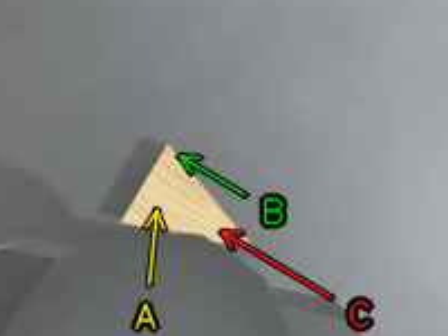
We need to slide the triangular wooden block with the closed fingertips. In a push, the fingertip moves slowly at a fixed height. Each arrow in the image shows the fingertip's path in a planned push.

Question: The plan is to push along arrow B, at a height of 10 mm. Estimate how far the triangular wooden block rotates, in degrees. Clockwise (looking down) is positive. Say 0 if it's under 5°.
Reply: -13
